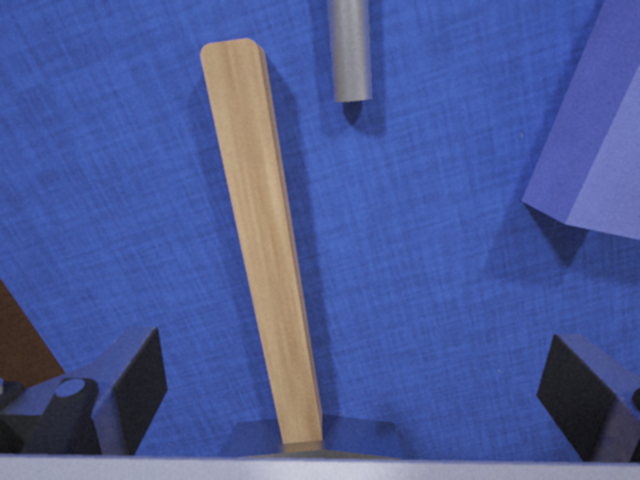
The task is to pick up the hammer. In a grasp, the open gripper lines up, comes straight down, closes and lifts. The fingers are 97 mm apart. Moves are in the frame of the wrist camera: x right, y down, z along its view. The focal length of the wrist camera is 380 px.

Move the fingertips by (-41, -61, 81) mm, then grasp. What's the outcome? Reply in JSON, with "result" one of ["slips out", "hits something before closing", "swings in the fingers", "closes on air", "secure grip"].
{"result": "swings in the fingers"}
